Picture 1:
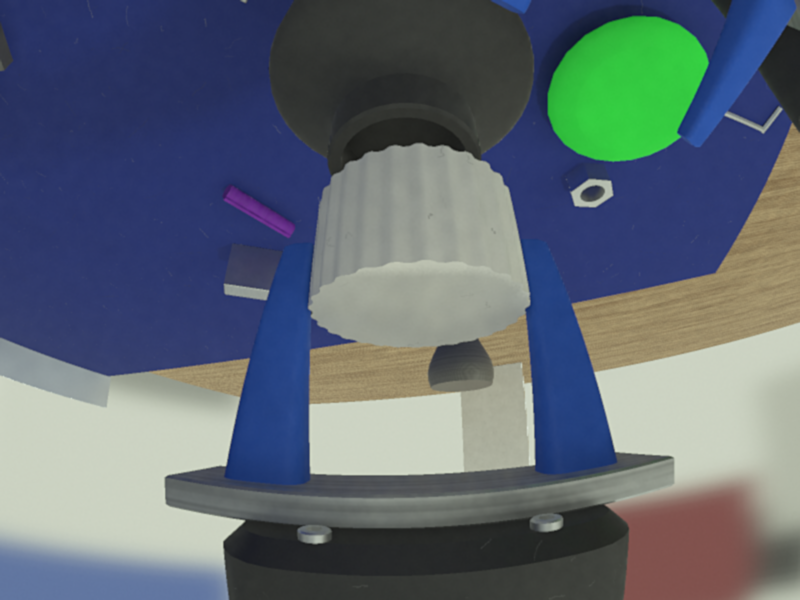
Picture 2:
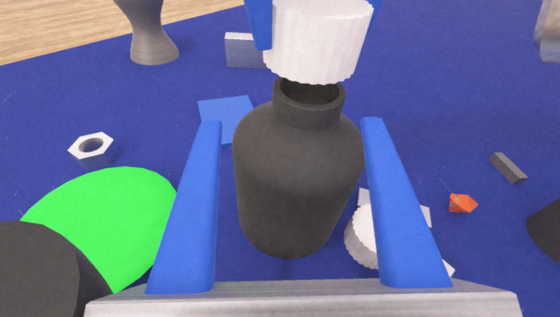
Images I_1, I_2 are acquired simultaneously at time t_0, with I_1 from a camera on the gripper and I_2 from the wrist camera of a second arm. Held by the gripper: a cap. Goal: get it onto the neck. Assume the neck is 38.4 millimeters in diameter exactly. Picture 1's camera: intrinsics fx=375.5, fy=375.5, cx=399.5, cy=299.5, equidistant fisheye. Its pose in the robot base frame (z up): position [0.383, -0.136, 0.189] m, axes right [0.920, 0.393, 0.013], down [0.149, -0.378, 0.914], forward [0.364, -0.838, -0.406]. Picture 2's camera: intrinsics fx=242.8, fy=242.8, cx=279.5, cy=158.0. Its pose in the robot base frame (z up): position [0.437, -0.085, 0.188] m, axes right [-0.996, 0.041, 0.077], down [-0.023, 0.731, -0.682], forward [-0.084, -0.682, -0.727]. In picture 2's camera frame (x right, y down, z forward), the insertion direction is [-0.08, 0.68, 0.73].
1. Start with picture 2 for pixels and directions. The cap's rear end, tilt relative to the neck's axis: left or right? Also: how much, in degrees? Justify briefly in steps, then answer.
Leading end at (308, 60)
20 mm back along its center line: (316, 14)
If it were straight, that would be at (316, 14)
The difference has a component of 0.0 px right
At about 2.4 px/mm, that's 0.0 / 2.4 = 0.0 mm
Its rear end leans asin(0.0 / 20) = 0° that way
Answer: 0 deg
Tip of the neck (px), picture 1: (404, 166)
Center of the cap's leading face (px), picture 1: (415, 214)
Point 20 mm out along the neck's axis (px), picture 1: (406, 232)
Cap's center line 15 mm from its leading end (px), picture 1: (418, 271)
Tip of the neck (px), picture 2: (309, 87)
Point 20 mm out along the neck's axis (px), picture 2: (316, 48)
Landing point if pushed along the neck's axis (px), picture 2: (304, 86)
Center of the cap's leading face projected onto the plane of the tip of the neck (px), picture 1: (413, 170)
